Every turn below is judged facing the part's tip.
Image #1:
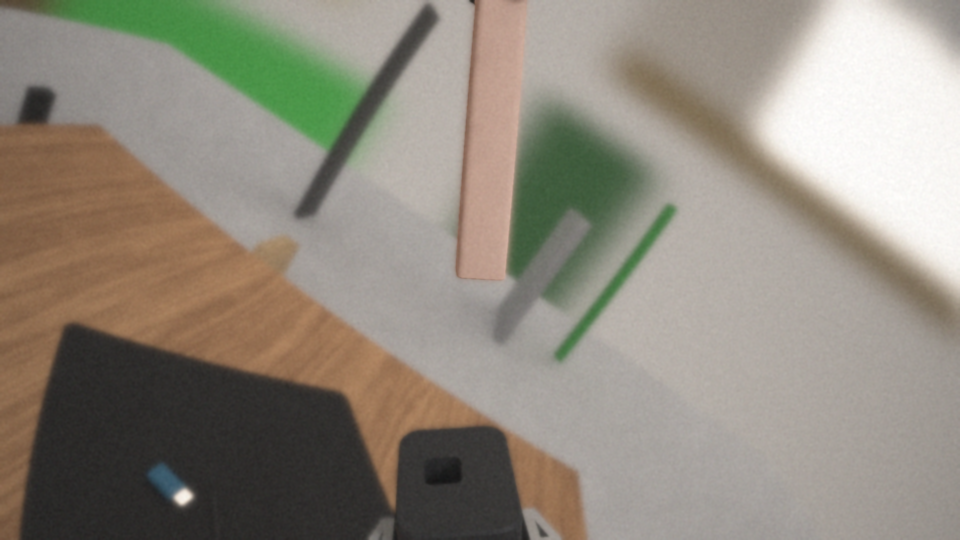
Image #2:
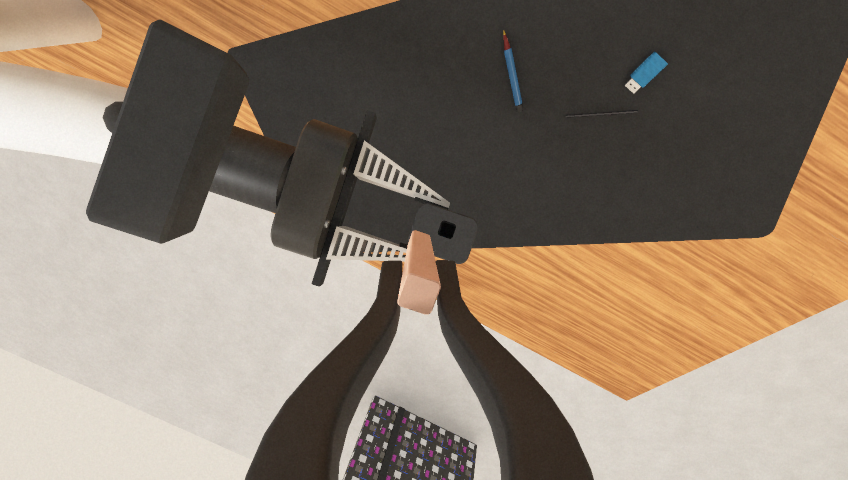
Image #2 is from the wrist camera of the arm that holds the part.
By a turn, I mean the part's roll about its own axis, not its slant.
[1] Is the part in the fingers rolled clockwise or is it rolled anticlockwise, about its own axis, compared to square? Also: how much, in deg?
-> anticlockwise, 19 degrees
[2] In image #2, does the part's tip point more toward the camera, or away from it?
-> away
